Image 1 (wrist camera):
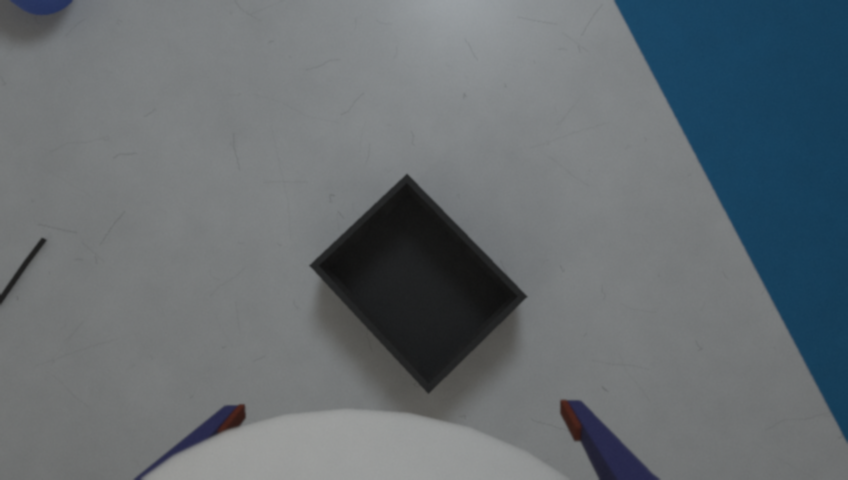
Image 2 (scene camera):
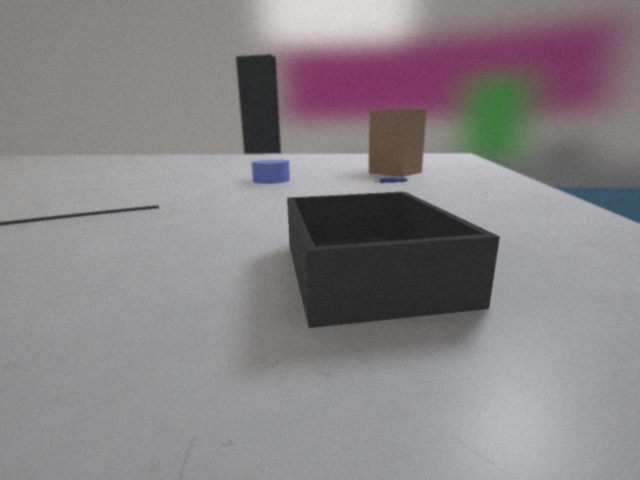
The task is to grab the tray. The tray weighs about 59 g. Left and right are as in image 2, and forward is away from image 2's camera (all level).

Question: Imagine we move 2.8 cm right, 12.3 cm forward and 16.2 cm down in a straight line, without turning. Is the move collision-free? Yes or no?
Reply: Yes
